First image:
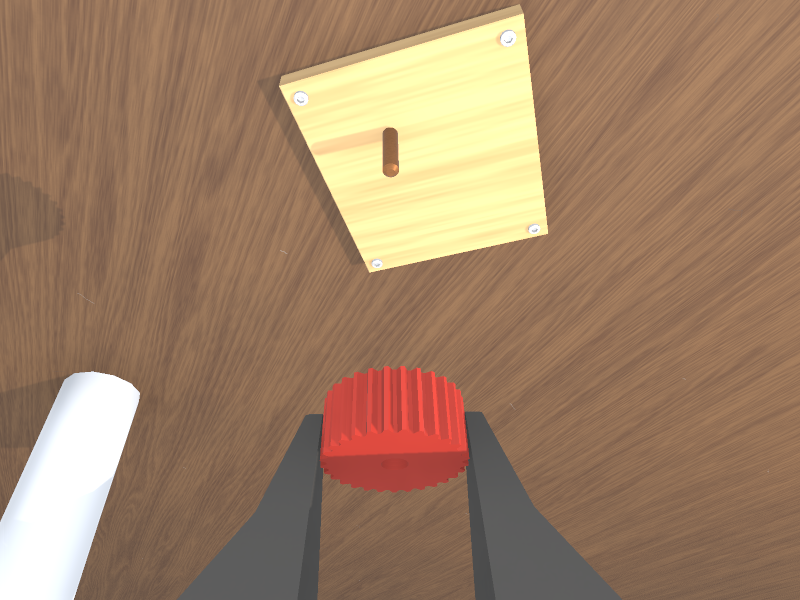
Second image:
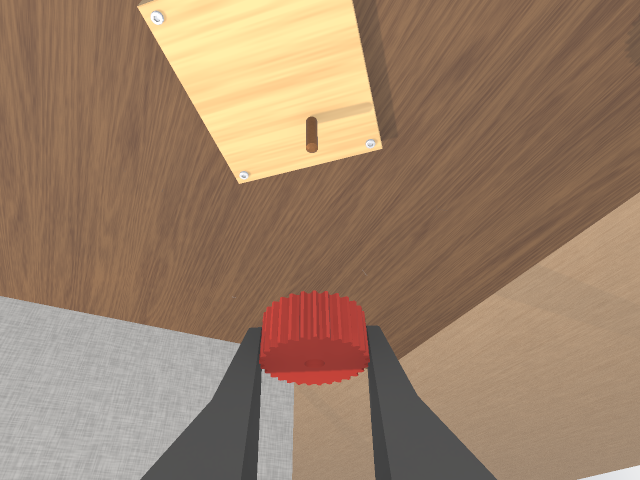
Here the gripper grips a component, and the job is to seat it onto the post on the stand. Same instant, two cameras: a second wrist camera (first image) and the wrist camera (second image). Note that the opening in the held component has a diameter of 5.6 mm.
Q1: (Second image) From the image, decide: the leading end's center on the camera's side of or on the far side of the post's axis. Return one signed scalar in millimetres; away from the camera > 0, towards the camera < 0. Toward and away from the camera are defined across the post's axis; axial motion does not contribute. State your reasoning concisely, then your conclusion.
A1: The second image: leading end at x=314, y=319, post at x=311, y=149
The first image: leading end at x=393, y=404, post at x=390, y=172
Let g be the gap along the axis, d the offset away from the second image's camera, and s the offset to the right in the second image
s ≈ 0.0 mm
In the second image it looks 49.2 mm out along the axis: 0.58 g + 0.81 d = 49.2
In the first image it looks 49.5 mm out along the axis: 0.59 g - 0.81 d = 49.5
Solving: g = 84.4 mm, d = 0.3 mm
Final answer: 0.3
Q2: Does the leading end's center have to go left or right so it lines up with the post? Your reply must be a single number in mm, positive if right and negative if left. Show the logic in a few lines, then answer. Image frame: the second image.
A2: Leading end at x=314, y=319, post at x=311, y=149
Gap along the axis ≈ 84.3 mm
Pushed straight on, it lands at x=311, y=149
Its miss has a component of 0.1 px left
Scale that way ≈ 2.29 px/mm
Offset = 0.1 / 2.29 = 0.0 mm
Final answer: 0.0
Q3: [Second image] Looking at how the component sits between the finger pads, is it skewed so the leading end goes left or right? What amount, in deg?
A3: 0°
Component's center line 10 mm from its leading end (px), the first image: x=394, y=447
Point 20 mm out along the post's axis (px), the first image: x=391, y=213
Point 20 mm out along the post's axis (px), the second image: x=312, y=179
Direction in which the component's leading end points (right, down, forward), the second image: [-0.02, -0.74, 0.67]
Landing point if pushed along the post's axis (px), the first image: x=390, y=172
